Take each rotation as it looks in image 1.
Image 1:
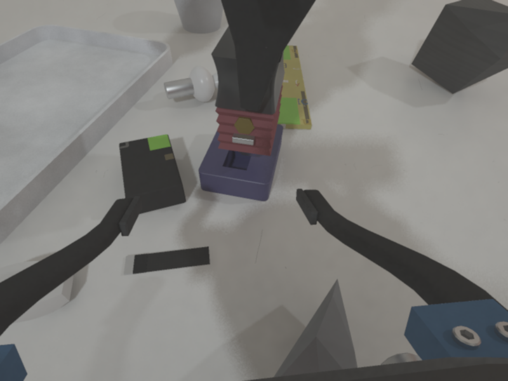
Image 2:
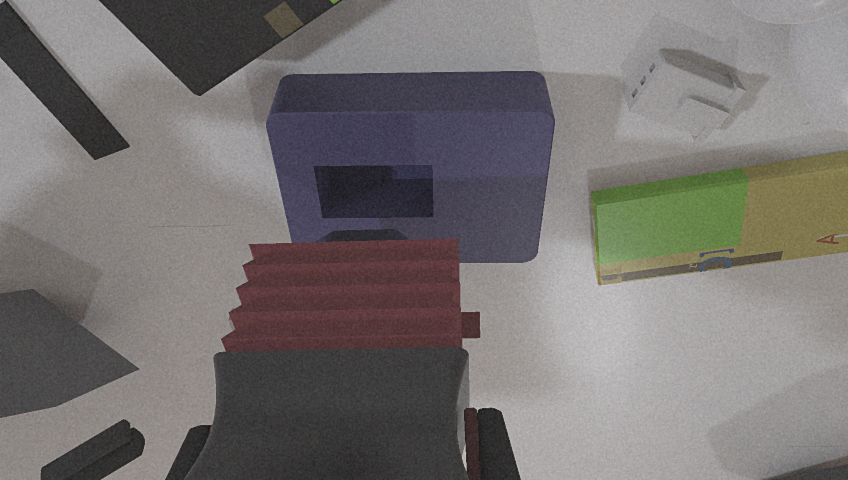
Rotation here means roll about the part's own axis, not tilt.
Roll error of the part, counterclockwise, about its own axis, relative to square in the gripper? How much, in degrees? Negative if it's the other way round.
-4
